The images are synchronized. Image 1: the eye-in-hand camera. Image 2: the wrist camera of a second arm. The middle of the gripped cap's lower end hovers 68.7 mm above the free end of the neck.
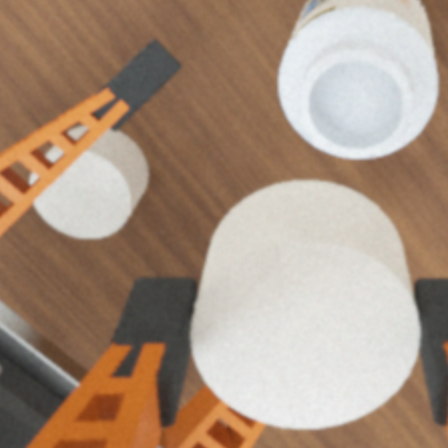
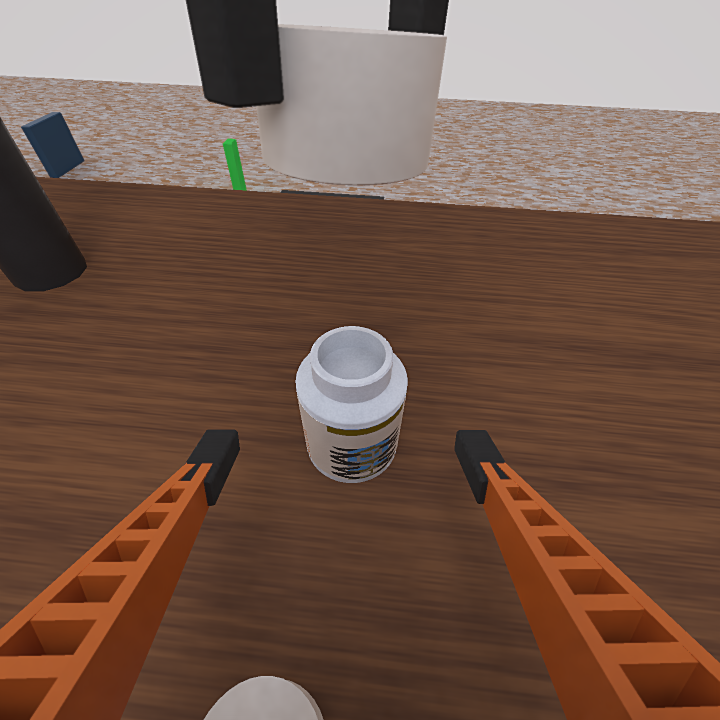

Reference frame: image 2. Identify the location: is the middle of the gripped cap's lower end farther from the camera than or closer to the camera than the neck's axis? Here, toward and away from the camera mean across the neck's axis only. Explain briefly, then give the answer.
Image 2: leading end at [346, 159], neck at [351, 353]
Image 1: leading end at [306, 268], neck at [355, 106]
Let g be the gap along the axis, d the offset away from image 2's camera, and s the offset to the right in image 2
s ≈ -1.0 mm
In image 2 it looks 42.0 mm out along the axis: 0.69 g + 0.73 d = 42.0
In image 1 it looks 30.1 mm out along the axis: 0.38 g - 0.68 d + 0.63 s = 30.1
Solving: g = 68.3 mm, d = -7.0 mm
Answer: closer
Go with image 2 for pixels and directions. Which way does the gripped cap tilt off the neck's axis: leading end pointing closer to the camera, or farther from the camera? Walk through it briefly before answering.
Leading end at [346, 159]
20 mm back along its center line: [348, 37]
If it were straight, that would be at [344, 38]
The difference has a component of 2.0 px farther from the camera
At about 0.97 px/mm, that's 2.0 / 0.97 = 2.1 mm
Its back end leans asin(2.1 / 20) = 6° that way, so its leading end points closer to the camera
Answer: closer
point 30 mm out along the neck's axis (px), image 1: [350, 156]
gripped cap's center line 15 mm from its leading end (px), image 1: [306, 317]
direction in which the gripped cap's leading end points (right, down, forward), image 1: [-0.03, -0.39, 0.92]
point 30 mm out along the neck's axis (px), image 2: [351, 285]
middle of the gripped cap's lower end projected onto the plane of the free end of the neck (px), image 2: [349, 368]
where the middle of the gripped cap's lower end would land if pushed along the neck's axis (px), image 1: [332, 119]
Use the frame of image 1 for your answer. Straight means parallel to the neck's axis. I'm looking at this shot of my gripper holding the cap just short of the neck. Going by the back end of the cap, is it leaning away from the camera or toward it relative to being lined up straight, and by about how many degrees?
Toward the camera, 3°
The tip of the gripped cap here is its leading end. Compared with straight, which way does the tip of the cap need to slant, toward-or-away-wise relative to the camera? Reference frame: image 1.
Toward the camera
